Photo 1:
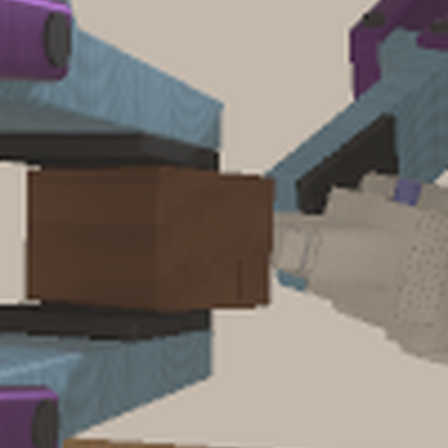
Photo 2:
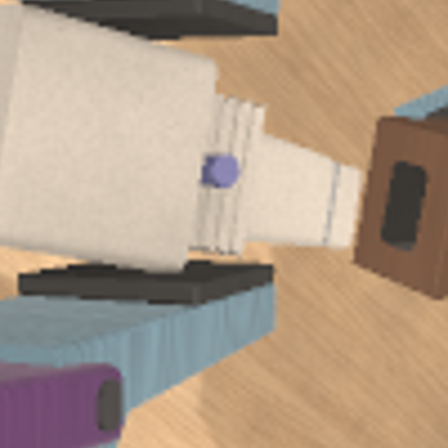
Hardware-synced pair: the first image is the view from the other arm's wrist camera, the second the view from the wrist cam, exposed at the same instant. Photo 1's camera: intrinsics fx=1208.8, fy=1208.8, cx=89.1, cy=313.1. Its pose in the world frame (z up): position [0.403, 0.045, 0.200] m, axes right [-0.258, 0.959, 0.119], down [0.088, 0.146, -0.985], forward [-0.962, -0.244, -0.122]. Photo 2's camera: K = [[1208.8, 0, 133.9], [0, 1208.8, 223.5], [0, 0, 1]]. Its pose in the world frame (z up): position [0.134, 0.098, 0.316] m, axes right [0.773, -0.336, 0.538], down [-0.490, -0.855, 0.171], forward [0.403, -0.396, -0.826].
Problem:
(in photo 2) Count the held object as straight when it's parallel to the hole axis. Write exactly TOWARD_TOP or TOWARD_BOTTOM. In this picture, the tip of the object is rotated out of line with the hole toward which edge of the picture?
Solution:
TOWARD_BOTTOM

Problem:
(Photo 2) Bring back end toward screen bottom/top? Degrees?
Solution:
Toward screen bottom, 11°

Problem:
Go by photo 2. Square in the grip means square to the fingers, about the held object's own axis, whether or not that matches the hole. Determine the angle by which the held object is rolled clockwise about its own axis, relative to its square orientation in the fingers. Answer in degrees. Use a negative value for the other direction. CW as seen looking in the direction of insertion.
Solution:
0

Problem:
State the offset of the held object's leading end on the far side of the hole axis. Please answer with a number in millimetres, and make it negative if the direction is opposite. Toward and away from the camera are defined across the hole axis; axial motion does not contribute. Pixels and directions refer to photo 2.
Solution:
0

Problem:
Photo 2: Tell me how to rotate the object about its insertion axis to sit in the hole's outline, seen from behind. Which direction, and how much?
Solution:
Clockwise, 13 degrees

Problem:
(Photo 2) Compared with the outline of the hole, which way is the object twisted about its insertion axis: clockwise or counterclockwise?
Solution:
It's twisted counterclockwise.

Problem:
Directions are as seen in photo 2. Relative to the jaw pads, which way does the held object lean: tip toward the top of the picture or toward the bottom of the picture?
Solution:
Down
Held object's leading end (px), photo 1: (256, 240)
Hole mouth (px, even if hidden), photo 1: (205, 240)
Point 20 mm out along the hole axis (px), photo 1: (286, 243)
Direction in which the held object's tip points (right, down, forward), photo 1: [-0.80, -0.05, -0.60]
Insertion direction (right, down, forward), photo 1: [-0.68, 0.02, -0.73]
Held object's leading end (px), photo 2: (343, 208)
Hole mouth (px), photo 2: (403, 206)
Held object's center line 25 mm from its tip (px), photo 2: (200, 176)
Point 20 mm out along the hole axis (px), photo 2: (300, 209)
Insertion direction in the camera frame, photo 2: [0.83, -0.03, 0.55]
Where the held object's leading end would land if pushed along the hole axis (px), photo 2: (404, 206)
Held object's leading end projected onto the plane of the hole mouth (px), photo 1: (205, 238)
